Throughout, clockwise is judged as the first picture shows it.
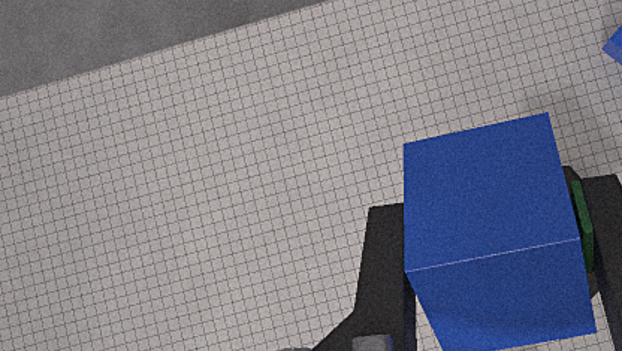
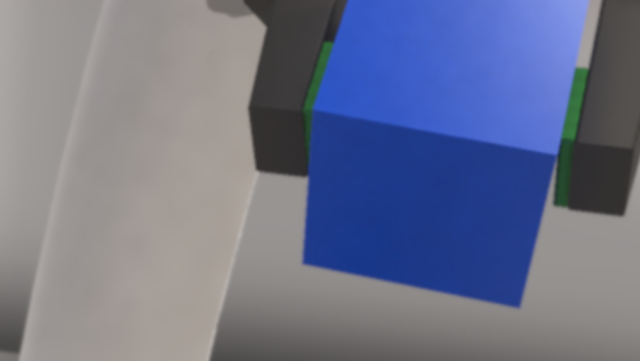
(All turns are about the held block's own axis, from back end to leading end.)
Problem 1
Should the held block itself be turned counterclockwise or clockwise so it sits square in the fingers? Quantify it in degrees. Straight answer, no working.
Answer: 6° clockwise
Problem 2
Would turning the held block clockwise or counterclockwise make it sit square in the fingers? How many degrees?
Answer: 6° clockwise
